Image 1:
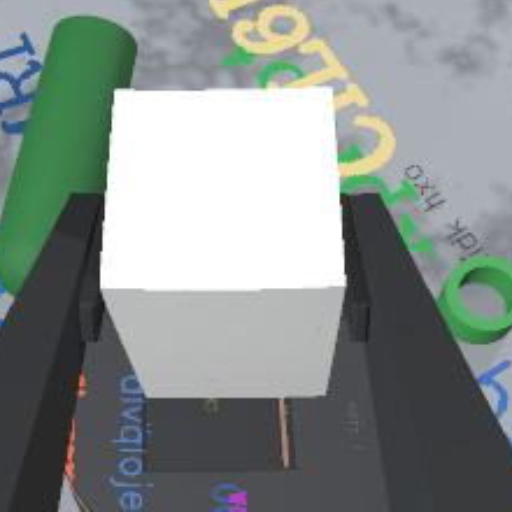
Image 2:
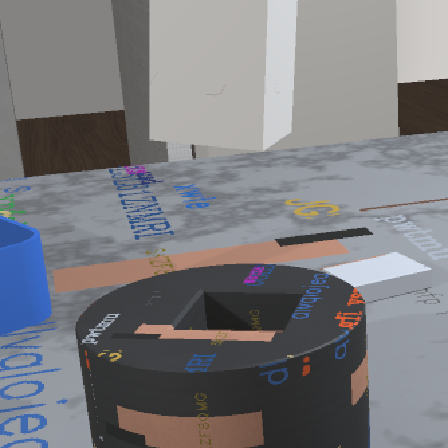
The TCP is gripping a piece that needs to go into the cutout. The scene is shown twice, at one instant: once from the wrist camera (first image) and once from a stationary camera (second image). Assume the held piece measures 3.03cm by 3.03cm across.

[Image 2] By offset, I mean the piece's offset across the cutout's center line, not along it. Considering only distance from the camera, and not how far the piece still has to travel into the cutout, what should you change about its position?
Move it farther from the camera
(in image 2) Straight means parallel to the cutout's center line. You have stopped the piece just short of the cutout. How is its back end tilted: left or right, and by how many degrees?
Right, 6°
